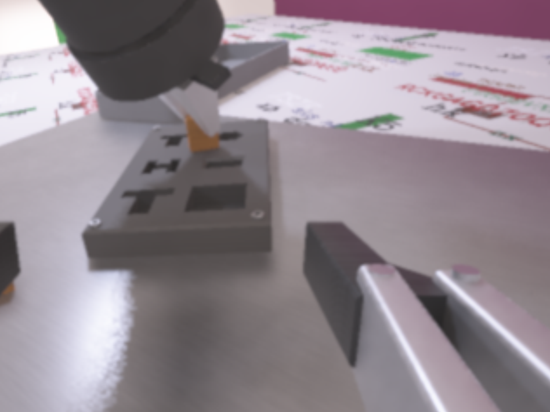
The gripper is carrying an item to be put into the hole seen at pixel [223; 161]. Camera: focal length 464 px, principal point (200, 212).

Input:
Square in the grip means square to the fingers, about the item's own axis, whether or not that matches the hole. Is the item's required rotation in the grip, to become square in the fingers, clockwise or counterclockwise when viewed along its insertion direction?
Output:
Counterclockwise
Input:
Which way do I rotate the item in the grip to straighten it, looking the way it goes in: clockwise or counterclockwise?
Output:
counterclockwise
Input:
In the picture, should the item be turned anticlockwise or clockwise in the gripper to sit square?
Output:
anticlockwise
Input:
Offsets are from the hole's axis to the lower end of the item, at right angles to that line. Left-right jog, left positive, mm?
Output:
-10.6 mm
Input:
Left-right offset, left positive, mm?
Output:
10.6 mm
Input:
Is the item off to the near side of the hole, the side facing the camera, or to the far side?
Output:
far
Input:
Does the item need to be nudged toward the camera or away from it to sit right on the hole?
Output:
Toward it
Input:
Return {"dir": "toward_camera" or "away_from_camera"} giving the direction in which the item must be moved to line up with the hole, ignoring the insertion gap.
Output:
{"dir": "toward_camera"}
